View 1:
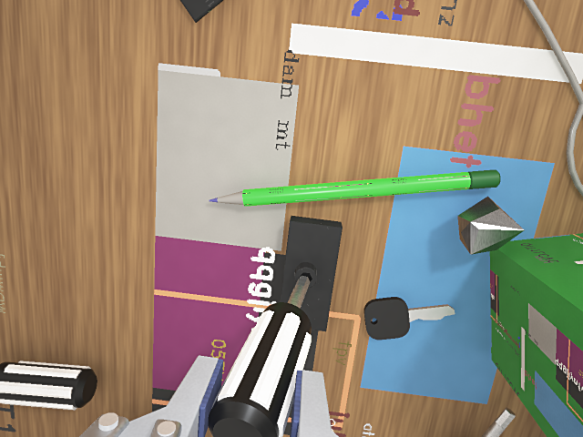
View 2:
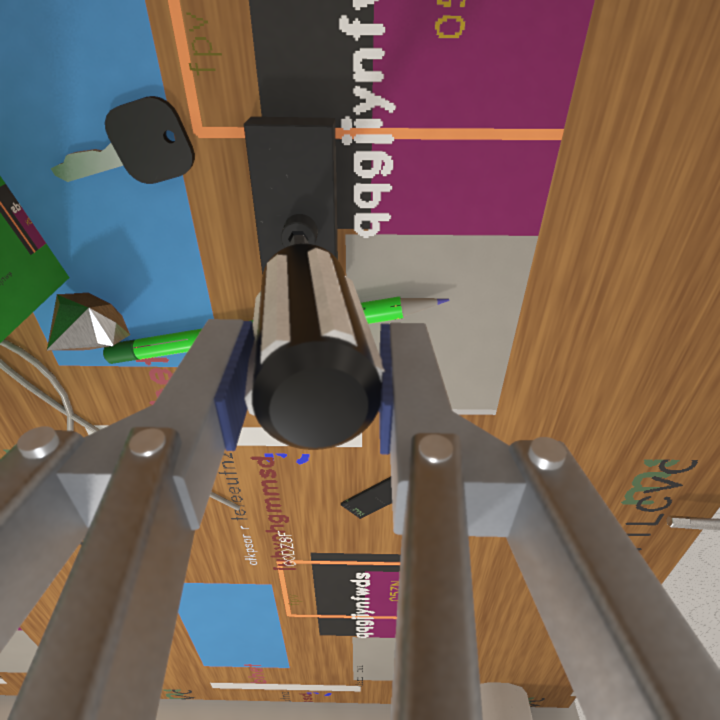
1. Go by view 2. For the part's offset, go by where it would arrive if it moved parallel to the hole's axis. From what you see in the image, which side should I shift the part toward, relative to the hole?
The left

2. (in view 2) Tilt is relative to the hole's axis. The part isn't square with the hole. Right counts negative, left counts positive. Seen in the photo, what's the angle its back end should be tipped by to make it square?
6°

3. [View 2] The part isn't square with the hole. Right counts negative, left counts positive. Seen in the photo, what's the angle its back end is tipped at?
-6°

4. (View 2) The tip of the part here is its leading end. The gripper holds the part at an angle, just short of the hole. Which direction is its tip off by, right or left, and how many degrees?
Left, 6 degrees

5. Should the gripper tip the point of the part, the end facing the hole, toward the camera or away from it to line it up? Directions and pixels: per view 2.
Toward the camera

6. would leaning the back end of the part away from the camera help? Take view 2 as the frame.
yes
